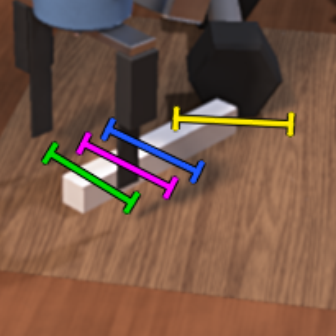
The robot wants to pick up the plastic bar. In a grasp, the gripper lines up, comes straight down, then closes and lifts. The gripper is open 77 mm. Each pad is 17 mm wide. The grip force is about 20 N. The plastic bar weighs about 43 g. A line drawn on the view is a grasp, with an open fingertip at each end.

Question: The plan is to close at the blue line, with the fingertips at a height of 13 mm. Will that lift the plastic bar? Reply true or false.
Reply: true
